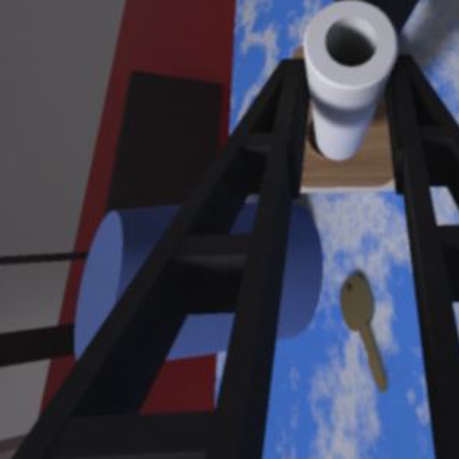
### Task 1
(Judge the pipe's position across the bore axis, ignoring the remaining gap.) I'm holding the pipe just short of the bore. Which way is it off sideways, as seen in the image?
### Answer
Right.
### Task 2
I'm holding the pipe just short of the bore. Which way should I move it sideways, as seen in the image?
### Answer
Left.
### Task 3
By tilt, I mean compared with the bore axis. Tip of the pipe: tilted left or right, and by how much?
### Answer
Left by 2°
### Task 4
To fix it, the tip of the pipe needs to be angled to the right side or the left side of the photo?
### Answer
It needs to be angled to the right side.
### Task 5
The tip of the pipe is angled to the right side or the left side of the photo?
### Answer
It is angled to the left side.
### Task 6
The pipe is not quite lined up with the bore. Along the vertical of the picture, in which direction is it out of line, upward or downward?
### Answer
Downward
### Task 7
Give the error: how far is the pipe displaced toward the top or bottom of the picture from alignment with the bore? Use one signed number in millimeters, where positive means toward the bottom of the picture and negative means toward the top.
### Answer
+4 mm
